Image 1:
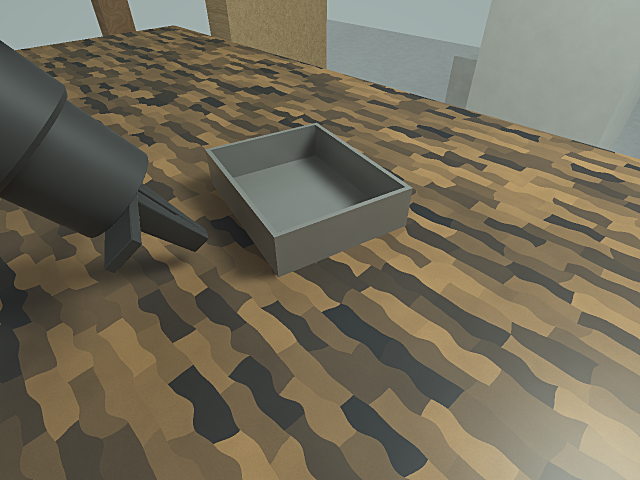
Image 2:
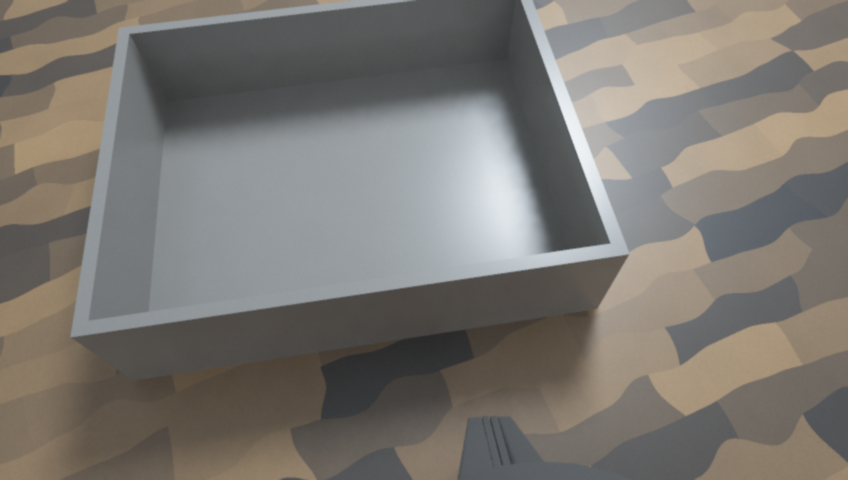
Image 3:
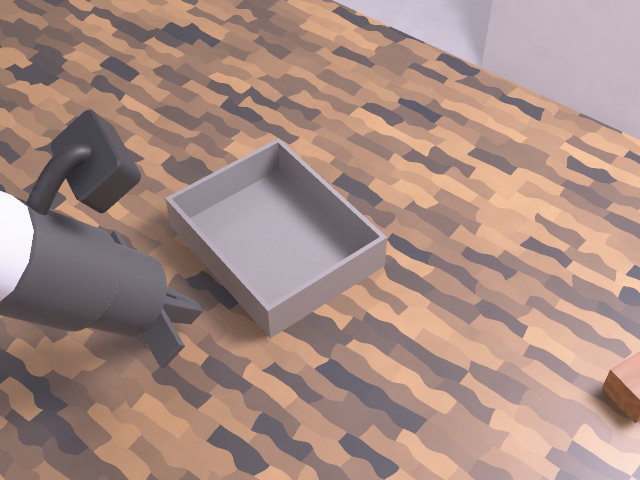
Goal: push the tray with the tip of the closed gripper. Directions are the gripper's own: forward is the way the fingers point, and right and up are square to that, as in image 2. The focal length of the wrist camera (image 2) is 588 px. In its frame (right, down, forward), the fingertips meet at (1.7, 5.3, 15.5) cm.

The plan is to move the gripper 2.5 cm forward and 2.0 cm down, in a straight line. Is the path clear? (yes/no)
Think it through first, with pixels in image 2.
Path of the gripper's tip: (489, 442) to (481, 463)
Height above the table: 1.8 cm to -1.5 cm
After 1.5 cm, a finger hits the table at (484, 476).
Answer: no
